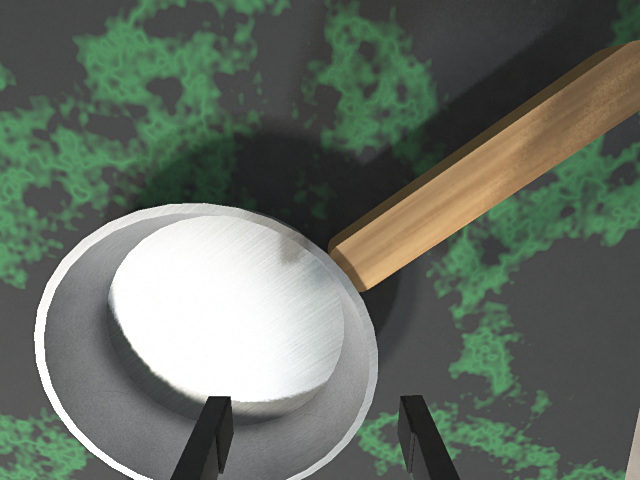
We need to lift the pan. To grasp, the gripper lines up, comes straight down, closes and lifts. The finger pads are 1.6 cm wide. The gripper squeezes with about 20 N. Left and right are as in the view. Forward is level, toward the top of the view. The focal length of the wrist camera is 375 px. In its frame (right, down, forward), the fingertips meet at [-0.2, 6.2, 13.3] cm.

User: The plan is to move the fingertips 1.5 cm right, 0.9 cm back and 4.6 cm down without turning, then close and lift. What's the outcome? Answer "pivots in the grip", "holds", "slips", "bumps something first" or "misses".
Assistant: pivots in the grip

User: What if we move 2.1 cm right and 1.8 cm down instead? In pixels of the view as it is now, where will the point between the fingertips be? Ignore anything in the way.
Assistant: [367, 380]

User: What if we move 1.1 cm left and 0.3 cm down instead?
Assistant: [285, 409]

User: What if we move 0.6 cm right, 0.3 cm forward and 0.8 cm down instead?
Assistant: [331, 391]

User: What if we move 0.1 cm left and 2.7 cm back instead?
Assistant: [312, 473]
